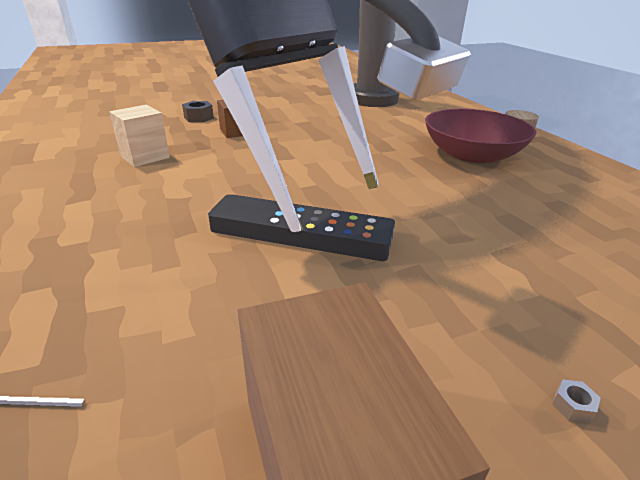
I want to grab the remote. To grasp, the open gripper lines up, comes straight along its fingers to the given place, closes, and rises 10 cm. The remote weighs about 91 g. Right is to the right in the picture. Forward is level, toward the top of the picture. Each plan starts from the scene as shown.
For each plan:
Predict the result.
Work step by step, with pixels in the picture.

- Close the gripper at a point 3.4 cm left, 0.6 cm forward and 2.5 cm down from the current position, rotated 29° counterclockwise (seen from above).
Open fingertips: (283, 260) and (311, 202)
Their height above the table: 0.6 cm
Way in: clear.
The fingers overlap it by 1.5 cm from their tips.
Width at the pads: 4.2 cm
Once gripped, the pads press on it head-on.
Weight: about 91 g
Center of mass: (301, 225)
The pads can hold that.
Answer: It's held firmly, and lifts cleanly.

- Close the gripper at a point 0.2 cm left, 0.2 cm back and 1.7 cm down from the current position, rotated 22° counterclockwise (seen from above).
Open fingertips: (317, 256) and (351, 200)
Their height above the table: 1.5 cm
Way in: clear.
The fingers overlap it by 0.6 cm from their tips.
Width at the pads: 4.2 cm
Once gripped, the pads press on it about 5° from head-on.
Weight: about 91 g
Center of mass: (301, 225)
The pads can hold that.
Answer: It's held firmly, and lifts cleanly.

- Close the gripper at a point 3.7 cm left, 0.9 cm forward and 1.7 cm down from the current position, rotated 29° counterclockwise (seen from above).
Open fingertips: (278, 249) and (308, 193)
Their height above the table: 1.4 cm
Way in: clear.
The fingers overlap it by 0.6 cm from their tips.
Width at the pads: 4.2 cm
Once gripped, the pads press on it head-on.
Weight: about 91 g
Center of mass: (301, 225)
The pads can hold that.
Answer: It's held firmly, and lifts cleanly.

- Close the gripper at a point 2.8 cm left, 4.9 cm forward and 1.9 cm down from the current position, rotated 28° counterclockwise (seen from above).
Open fingertips: (292, 224) and (319, 177)
Their height above the table: 1.3 cm
Way in: a finger hits the remote at (283, 219).
Answer: A finger hits the remote on the way in.

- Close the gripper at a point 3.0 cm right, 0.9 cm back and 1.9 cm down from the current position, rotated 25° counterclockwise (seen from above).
Open fingertips: (362, 266) and (383, 206)
Their height above the table: 1.2 cm
Way in: clear.
The fingers overlap it by 0.9 cm from their tips.
Width at the pads: 4.1 cm
Once gripped, the pads press on it head-on.
Weight: about 91 g
Center of mass: (301, 225)
The pads can hold that.
Answer: It's held firmly, and lifts cleanly.

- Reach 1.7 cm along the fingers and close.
Open fingertips: (307, 250) and (379, 205)
Their height above the table: 1.7 cm
Way in: clear.
The fingers overlap it by 0.4 cm from their tips.
They meet a corner or a slope.
That's too steep for friction to hold.
Answer: It slips out of the fingers as they lift.

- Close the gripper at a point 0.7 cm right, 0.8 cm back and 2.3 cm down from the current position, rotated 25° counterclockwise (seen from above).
Open fingertips: (332, 269) and (358, 209)
Their height above the table: 0.8 cm
Way in: clear.
The fingers overlap it by 1.3 cm from their tips.
Width at the pads: 4.1 cm
Once gripped, the pads press on it head-on.
Weight: about 91 g
Center of mass: (301, 225)
The pads can hold that.
Answer: It's held firmly, and lifts cleanly.

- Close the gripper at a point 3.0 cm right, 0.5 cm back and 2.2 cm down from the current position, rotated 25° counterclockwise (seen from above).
Open fingertips: (361, 266) and (382, 207)
Their height above the table: 0.9 cm
Way in: clear.
The fingers overlap it by 1.2 cm from their tips.
Width at the pads: 4.2 cm
Once gripped, the pads press on it head-on.
Weight: about 91 g
Center of mass: (301, 225)
The pads can hold that.
Answer: It's held firmly, and lifts cleanly.
